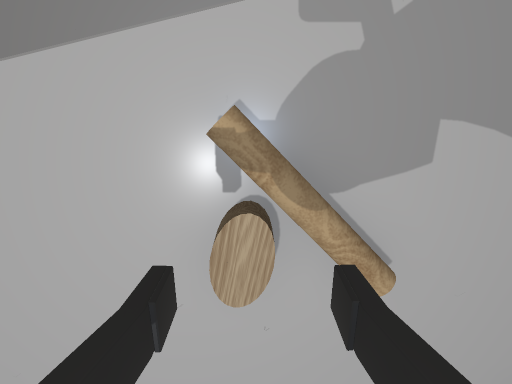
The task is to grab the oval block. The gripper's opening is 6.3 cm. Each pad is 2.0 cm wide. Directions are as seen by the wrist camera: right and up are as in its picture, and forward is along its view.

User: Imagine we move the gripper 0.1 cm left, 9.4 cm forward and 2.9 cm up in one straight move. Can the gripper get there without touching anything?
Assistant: No

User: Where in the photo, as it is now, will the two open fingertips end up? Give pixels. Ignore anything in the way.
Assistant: (210, 204) and (296, 203)
